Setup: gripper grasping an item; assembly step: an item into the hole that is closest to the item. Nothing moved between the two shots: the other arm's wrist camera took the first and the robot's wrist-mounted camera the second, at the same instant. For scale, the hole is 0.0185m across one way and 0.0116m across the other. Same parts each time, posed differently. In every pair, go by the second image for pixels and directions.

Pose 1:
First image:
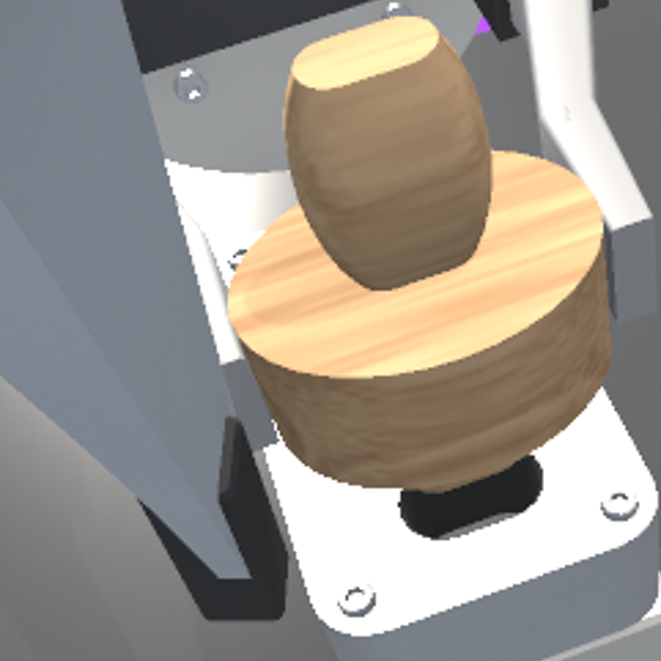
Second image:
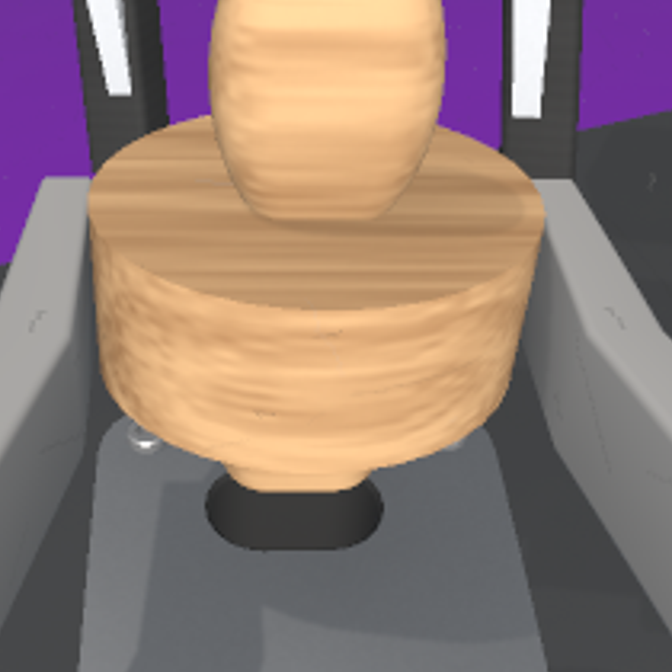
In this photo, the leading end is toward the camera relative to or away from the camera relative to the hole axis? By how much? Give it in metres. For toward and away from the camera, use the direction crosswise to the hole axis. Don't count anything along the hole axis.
0.0000 m

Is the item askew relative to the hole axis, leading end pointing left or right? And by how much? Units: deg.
0°

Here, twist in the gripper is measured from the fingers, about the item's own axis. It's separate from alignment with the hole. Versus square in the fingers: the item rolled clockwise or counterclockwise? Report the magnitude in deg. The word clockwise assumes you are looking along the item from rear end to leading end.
0°

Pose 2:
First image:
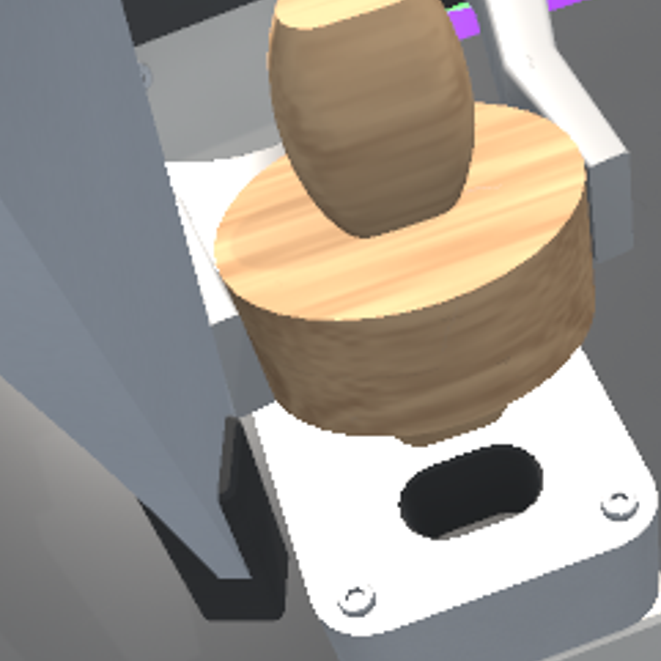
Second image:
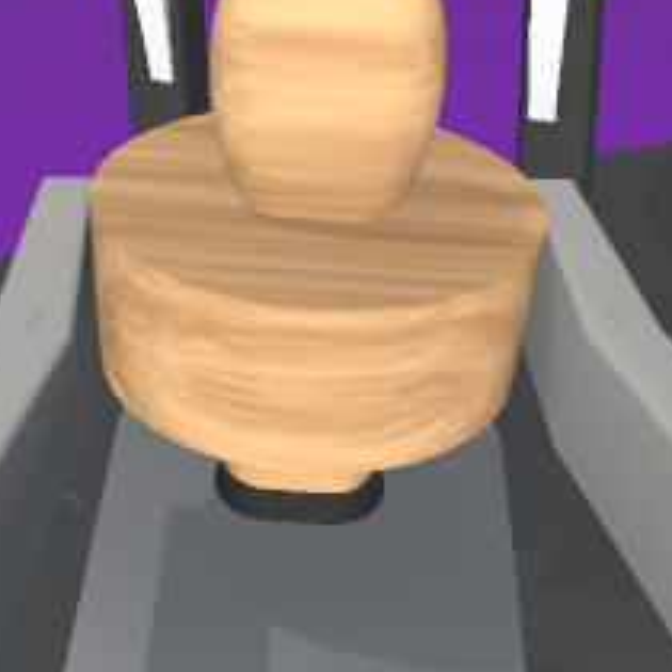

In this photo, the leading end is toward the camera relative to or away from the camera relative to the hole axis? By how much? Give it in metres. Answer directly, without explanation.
toward, 0.0058 m

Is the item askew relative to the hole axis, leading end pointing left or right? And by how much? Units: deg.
0°

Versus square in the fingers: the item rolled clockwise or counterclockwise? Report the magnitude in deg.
clockwise, 6°

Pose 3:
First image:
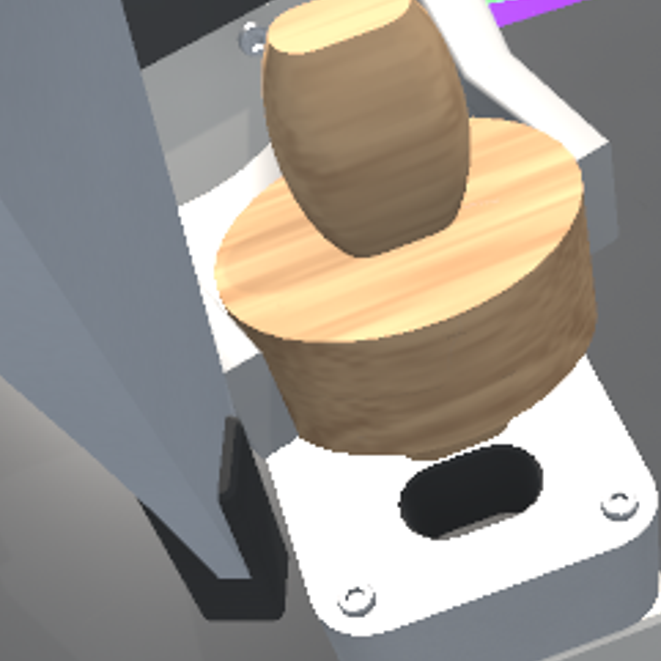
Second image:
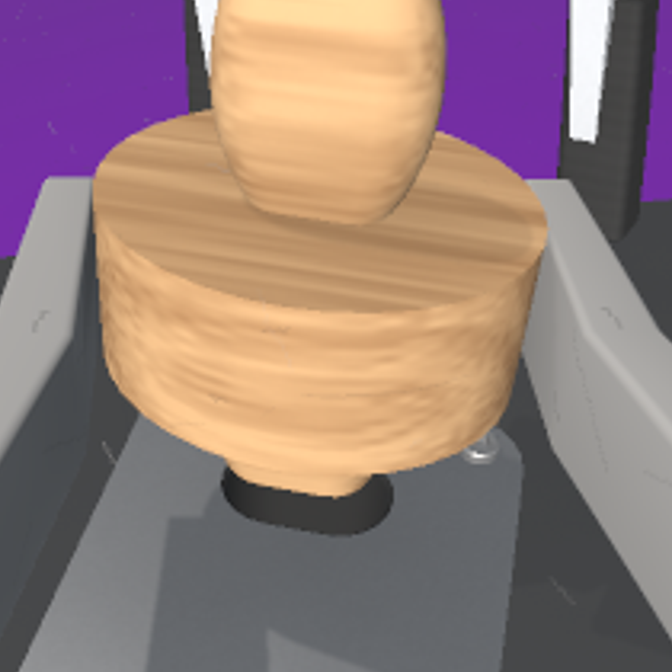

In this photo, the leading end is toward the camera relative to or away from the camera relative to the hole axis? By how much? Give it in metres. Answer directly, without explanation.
toward, 0.0040 m

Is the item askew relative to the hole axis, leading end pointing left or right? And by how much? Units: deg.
left, 1°

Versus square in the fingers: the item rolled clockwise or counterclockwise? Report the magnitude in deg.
clockwise, 15°
